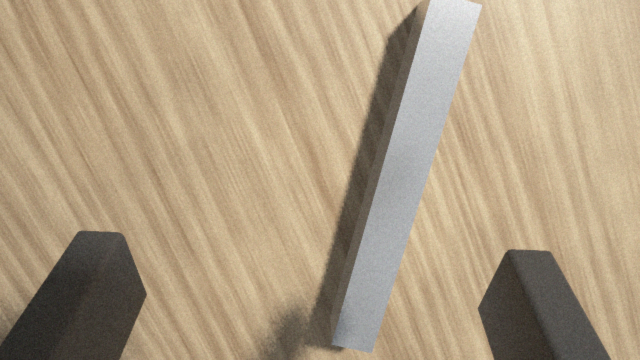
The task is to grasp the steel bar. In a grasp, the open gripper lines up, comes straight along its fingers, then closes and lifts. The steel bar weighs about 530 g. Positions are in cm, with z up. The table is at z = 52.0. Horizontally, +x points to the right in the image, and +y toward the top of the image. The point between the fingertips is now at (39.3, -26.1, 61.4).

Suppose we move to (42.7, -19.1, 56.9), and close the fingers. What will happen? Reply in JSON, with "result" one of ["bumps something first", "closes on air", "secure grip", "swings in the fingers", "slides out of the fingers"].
{"result": "closes on air"}

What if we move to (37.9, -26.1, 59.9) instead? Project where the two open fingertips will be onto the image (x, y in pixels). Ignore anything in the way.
(110, 242) and (417, 255)

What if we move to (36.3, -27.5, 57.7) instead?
(103, 255) and (354, 265)

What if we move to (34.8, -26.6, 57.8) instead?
(54, 231) and (310, 243)

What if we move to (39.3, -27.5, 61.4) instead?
(143, 319) and (483, 333)

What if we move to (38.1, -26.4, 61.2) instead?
(95, 275) and (437, 289)
